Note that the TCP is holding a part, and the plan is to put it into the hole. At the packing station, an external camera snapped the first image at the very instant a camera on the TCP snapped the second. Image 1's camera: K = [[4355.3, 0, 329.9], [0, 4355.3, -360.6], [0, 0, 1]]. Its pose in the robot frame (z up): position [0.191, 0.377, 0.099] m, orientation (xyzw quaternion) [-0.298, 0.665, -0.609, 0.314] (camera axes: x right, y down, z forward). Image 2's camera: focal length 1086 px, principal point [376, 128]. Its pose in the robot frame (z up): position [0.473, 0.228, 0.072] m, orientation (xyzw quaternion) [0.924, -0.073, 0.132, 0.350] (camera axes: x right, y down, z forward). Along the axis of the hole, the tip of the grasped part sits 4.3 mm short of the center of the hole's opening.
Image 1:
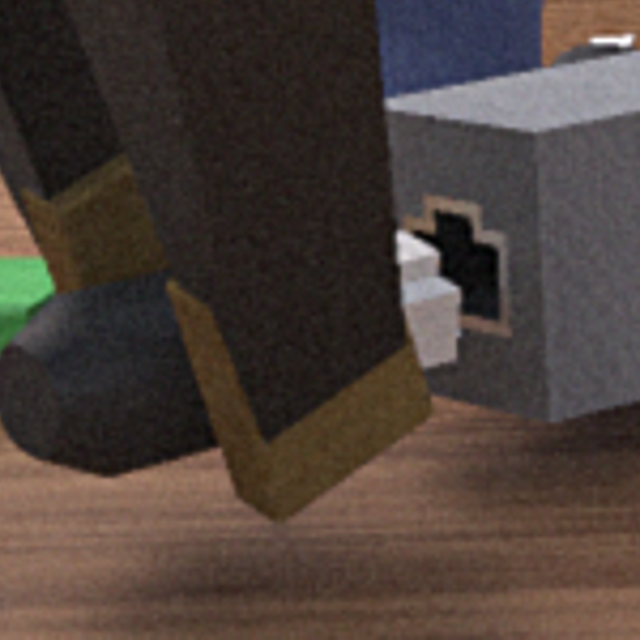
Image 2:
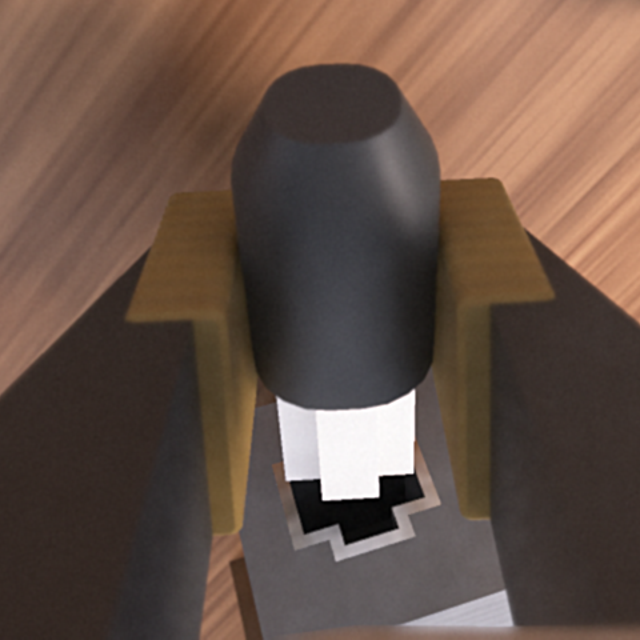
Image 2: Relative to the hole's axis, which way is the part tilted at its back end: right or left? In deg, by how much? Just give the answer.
2° right
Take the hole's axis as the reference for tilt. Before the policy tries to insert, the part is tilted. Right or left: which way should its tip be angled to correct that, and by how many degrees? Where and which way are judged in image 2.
Right, 2 degrees
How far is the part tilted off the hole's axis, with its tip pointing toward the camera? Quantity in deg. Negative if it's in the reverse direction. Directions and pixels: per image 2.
+3
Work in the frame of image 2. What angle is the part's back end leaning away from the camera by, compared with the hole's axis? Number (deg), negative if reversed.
+3
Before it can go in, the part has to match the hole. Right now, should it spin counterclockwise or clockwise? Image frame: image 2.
counterclockwise
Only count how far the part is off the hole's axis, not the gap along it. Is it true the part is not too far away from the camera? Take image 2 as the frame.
No
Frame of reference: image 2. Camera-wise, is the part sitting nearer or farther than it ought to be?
farther
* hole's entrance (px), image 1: [456, 275]
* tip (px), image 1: [419, 299]
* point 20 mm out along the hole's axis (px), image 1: [278, 315]
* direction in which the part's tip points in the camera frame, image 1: [0.80, -0.12, 0.58]
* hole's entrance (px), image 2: [355, 484]
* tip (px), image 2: [348, 447]
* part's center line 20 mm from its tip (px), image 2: [341, 303]
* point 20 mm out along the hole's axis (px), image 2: [341, 358]
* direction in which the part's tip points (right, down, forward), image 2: [0.01, 0.78, 0.63]
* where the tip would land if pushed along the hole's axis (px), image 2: [351, 472]
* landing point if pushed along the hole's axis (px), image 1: [457, 290]
